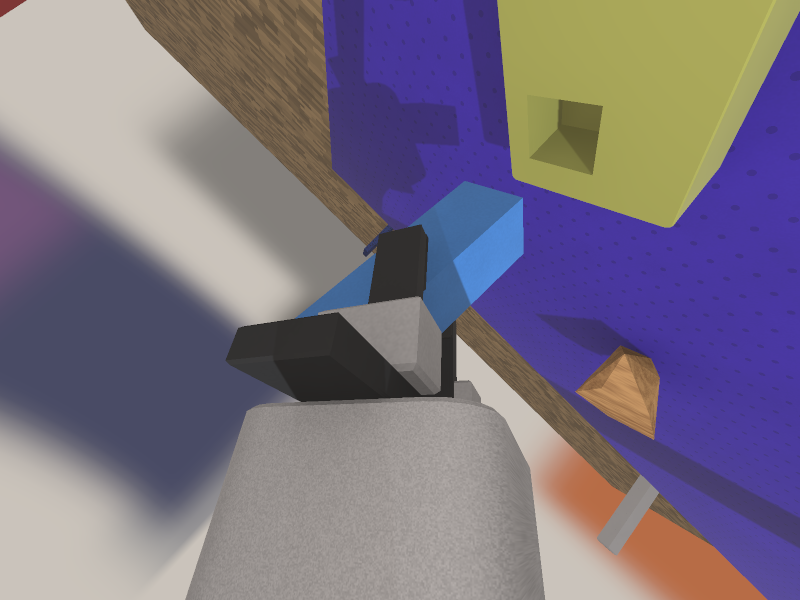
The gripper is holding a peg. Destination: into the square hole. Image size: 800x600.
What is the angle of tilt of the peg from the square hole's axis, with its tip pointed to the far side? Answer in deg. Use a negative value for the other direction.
7

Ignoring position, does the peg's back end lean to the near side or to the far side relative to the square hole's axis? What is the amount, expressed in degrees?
near side, 7 degrees
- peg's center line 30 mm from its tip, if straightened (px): [439, 276]
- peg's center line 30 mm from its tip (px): [437, 268]
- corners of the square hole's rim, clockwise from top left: [527, 94], [602, 105], [592, 175], [529, 158]
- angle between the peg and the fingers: 42 degrees

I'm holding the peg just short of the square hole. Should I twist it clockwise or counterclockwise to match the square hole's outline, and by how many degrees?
Clockwise, 4 degrees.

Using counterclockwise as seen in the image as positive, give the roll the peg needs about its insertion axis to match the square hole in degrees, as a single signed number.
-4
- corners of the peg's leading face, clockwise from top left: [469, 182], [522, 197], [522, 248], [475, 230]
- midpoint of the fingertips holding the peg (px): [422, 267]
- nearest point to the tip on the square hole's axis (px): [498, 201]

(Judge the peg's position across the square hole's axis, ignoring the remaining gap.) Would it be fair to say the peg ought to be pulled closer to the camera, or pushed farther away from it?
pulled

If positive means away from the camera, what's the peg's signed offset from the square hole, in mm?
+7.3 mm
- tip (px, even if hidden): [496, 215]
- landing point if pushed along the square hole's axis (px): [554, 153]
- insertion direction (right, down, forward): [0.68, -0.71, 0.17]
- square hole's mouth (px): [560, 135]
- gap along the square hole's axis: 34.0 mm
